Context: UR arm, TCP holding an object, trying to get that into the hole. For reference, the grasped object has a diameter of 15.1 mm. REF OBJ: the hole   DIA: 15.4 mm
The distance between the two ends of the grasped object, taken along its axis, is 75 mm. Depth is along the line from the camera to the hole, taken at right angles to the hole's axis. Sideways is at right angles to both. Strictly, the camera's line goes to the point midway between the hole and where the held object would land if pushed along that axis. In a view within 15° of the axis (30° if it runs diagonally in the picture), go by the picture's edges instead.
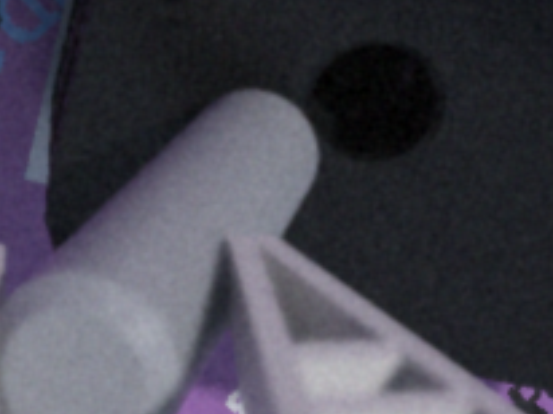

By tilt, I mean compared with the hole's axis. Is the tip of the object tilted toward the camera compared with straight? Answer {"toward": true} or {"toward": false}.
{"toward": false}
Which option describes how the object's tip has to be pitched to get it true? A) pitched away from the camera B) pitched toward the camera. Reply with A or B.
B
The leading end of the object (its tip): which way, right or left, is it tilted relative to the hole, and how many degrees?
Right, 12.0°
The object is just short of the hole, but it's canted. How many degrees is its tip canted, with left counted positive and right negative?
-12.0°
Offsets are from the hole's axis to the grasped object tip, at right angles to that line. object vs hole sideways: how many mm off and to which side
15.2 mm, left
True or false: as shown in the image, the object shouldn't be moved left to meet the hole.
True
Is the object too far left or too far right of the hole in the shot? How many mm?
Left, 15.2 mm
